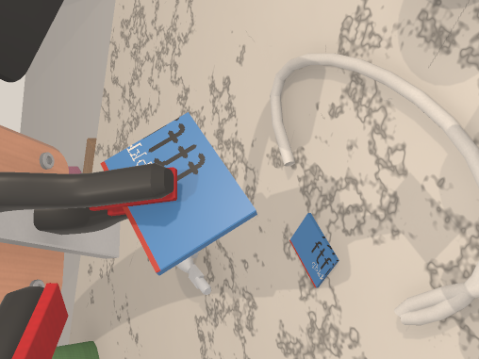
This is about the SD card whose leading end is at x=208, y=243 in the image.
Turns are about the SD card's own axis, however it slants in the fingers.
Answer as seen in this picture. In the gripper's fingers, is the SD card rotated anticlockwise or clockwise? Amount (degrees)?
17.5 deg clockwise
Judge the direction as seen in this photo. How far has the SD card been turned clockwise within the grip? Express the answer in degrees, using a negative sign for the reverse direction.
+17.5
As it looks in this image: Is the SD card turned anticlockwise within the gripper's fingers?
No
